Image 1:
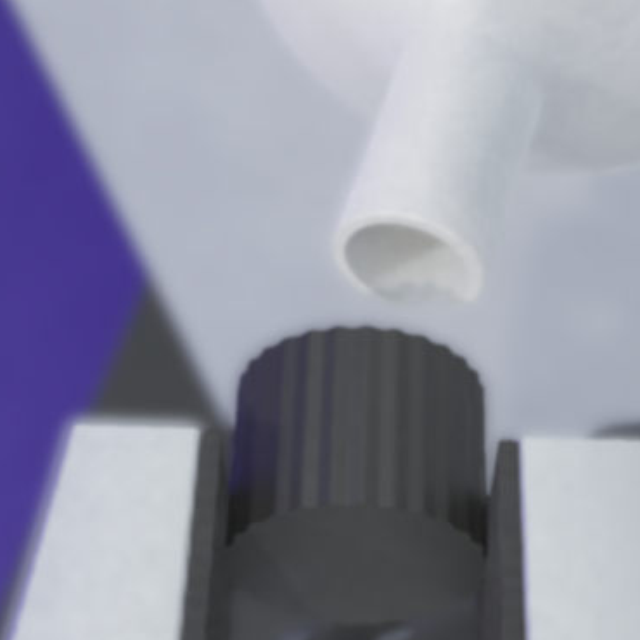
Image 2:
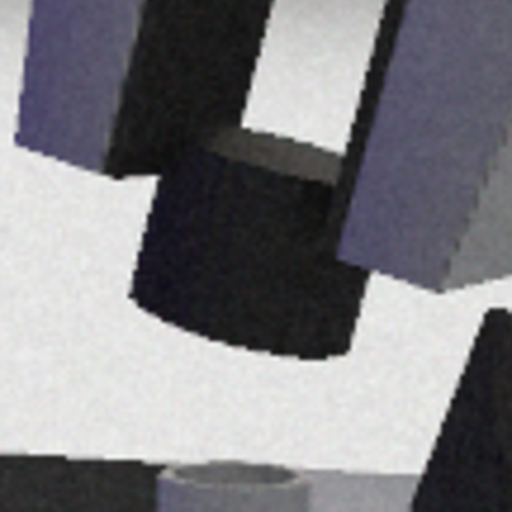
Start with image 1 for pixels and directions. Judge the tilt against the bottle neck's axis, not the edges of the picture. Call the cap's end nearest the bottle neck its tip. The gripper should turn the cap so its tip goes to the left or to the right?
So the tip goes to the right.
